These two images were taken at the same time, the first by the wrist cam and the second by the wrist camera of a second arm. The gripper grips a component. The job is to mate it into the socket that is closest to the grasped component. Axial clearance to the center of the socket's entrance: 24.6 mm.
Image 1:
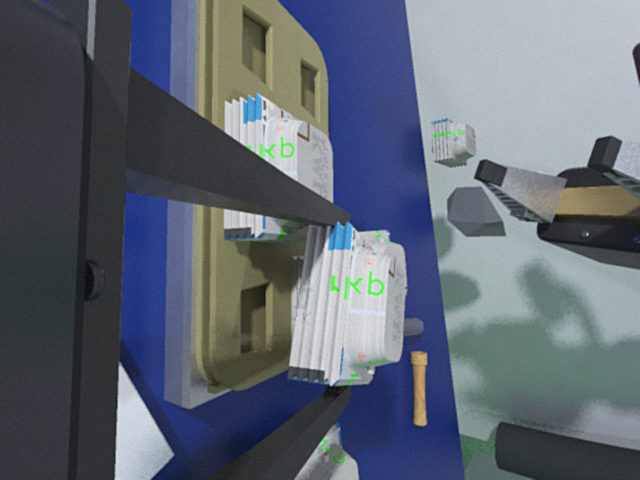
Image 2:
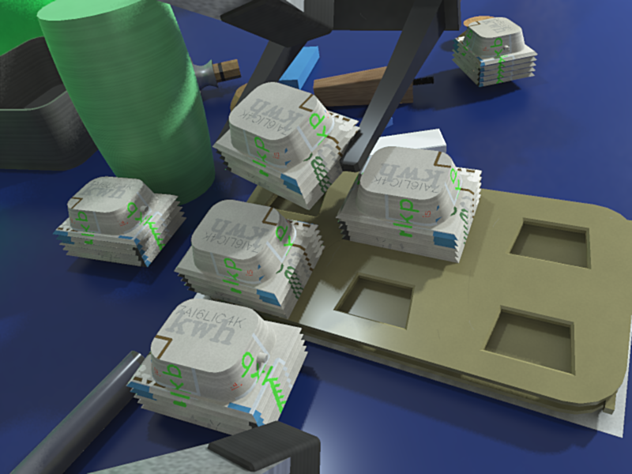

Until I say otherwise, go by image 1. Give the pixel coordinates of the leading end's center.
(306,304)
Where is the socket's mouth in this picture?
(257,319)
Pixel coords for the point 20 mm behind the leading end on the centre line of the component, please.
(350,307)
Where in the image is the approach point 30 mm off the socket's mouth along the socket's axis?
(315,324)
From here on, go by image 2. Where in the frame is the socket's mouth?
(298,197)
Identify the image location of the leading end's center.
(297,168)
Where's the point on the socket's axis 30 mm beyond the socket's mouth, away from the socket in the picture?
(283,156)
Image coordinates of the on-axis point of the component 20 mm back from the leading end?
(285,140)
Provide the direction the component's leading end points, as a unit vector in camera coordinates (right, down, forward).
[0.26, 0.58, 0.78]
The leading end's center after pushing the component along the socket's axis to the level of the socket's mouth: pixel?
(308,201)
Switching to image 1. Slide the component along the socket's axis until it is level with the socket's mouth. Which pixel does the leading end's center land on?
(260,302)
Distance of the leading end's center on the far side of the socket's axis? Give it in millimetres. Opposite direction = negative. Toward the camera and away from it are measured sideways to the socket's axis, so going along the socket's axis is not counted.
0.7
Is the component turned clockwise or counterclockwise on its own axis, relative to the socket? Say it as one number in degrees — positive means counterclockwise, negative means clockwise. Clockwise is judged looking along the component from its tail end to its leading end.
-16
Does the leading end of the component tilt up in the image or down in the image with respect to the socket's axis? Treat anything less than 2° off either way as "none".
none
